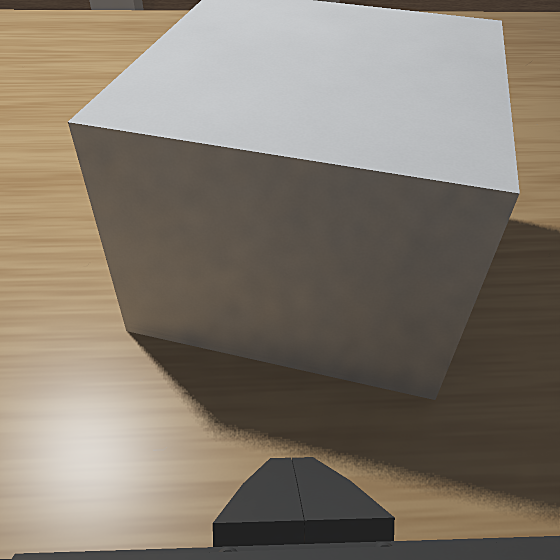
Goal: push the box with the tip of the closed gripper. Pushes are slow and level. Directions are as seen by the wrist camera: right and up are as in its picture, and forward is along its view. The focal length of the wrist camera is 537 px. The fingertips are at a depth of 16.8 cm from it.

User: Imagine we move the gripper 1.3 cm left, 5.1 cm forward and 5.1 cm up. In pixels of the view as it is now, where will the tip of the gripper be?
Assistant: [257, 307]

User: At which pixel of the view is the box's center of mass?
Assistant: [314, 175]

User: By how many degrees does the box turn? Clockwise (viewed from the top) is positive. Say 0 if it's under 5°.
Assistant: 8

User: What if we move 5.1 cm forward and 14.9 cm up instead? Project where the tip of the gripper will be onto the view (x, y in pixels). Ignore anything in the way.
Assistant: [288, 66]

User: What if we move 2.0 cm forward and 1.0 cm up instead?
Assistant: [290, 428]

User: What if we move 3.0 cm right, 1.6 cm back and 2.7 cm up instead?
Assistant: [397, 402]

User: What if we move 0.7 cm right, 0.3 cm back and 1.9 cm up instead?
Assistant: [313, 419]
